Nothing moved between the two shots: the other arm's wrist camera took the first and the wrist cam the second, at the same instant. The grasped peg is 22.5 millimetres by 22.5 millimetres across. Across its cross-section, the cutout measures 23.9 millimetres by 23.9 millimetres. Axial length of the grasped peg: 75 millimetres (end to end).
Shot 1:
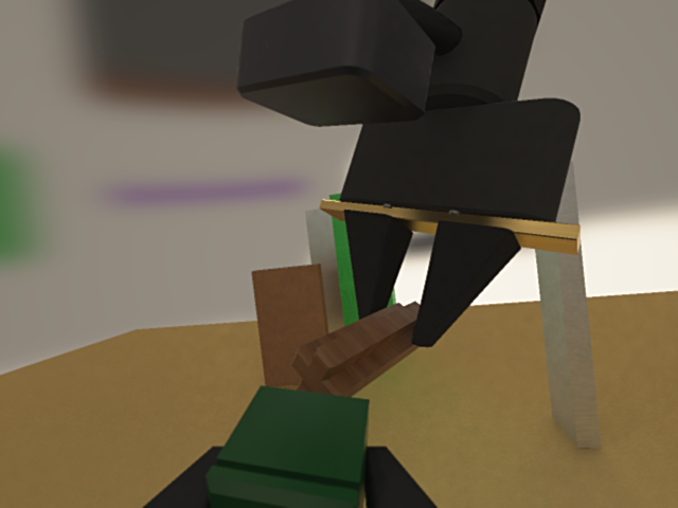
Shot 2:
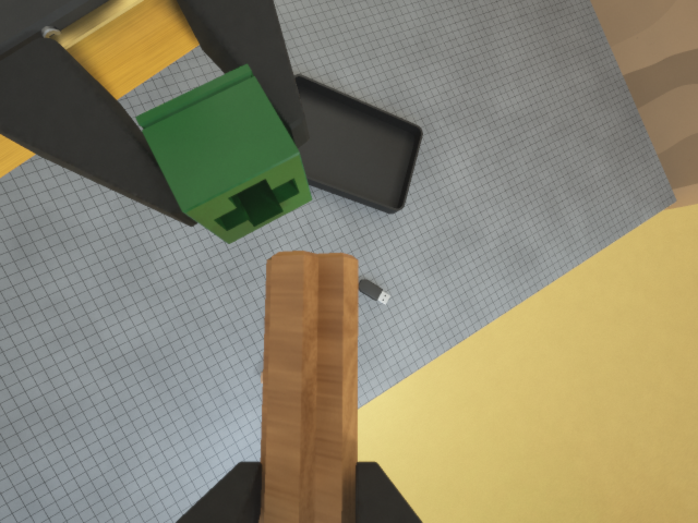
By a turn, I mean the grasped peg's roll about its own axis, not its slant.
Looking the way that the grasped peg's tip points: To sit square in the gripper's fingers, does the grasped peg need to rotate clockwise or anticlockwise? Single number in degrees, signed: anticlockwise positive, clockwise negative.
-25
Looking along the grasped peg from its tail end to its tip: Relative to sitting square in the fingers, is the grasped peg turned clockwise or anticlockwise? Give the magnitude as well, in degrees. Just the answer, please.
Anticlockwise, 25°
